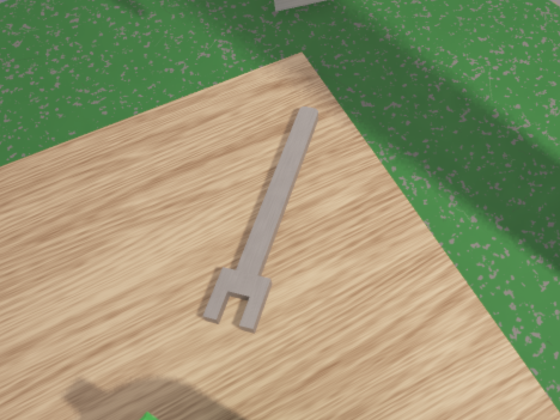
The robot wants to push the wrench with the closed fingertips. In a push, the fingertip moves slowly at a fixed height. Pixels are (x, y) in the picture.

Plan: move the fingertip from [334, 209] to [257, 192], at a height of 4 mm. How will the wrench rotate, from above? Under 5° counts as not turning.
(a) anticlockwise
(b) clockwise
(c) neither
a
